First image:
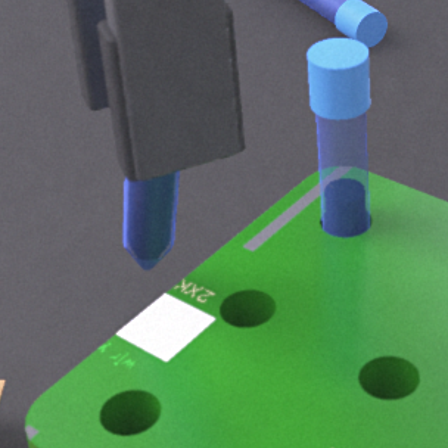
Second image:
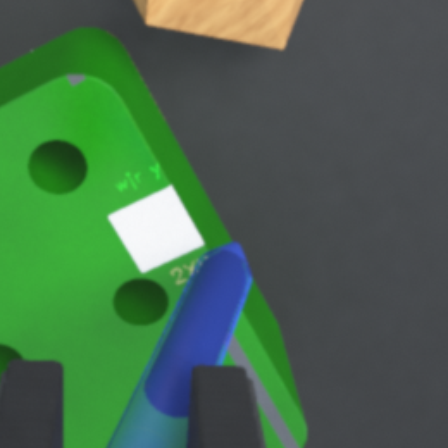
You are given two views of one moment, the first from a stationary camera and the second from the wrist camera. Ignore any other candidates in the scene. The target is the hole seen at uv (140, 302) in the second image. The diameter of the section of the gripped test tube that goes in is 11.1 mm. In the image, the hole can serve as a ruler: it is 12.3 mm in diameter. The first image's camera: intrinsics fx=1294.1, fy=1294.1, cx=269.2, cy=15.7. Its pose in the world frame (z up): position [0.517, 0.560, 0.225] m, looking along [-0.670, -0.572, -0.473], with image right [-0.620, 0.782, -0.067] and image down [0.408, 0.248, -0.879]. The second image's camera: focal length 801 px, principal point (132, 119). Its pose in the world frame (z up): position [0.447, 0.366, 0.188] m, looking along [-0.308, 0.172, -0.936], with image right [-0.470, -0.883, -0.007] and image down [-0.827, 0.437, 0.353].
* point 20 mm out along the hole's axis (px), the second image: (141, 360)
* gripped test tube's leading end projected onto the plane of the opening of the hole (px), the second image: (232, 238)
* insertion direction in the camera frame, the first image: [0.07, 0.88, 0.47]
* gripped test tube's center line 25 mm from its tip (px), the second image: (204, 318)

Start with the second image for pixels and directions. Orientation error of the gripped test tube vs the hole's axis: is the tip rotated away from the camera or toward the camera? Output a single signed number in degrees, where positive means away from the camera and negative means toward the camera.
0

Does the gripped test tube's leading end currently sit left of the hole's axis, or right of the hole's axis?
right

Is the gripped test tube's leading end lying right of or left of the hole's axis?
right

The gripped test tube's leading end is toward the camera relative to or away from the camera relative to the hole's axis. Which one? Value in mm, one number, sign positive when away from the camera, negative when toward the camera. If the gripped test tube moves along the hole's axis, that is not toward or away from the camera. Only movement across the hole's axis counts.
-13.6
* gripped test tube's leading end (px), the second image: (234, 247)
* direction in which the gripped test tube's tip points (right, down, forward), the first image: [-0.10, 0.71, 0.70]
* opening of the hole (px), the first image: (247, 308)
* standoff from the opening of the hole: 4.0 mm
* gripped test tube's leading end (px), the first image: (147, 265)
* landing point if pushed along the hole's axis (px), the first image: (149, 279)
